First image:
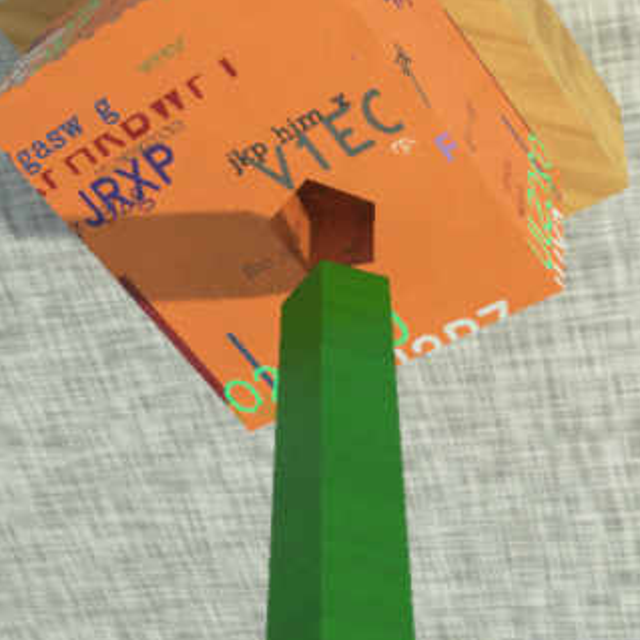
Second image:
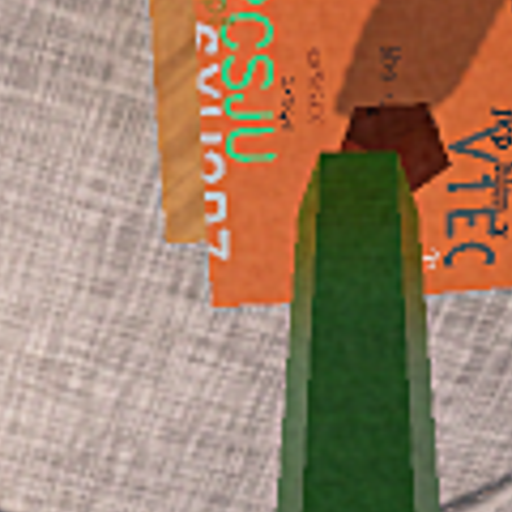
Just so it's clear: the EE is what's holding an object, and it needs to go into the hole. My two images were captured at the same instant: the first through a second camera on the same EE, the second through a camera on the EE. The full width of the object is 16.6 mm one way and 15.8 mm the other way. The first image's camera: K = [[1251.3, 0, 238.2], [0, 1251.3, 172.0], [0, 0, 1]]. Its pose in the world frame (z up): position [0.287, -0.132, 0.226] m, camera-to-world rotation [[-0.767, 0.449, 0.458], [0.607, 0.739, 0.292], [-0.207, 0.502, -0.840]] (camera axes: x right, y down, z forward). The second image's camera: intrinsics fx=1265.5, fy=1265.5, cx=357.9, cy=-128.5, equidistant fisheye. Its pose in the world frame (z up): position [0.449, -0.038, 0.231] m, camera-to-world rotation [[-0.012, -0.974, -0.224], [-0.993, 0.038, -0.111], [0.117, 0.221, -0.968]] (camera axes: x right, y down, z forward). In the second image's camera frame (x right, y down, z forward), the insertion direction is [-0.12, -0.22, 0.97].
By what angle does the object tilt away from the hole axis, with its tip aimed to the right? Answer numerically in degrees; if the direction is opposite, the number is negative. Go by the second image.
8
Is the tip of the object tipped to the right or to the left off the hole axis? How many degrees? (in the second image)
8° right
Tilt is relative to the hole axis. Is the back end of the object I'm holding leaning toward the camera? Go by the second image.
No.
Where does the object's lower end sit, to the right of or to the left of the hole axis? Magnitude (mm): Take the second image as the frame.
6.1 mm left
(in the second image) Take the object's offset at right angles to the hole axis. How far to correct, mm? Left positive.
-6.1 mm
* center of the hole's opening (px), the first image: (325, 228)
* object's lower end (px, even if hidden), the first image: (340, 299)
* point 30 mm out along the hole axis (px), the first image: (292, 349)
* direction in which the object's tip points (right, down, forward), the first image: [0.06, -0.54, 0.84]
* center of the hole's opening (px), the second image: (391, 151)
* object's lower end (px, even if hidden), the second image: (358, 190)
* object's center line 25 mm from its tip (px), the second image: (358, 302)
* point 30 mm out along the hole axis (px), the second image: (426, 254)
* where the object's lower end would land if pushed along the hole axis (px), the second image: (349, 155)
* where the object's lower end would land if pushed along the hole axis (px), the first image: (350, 257)
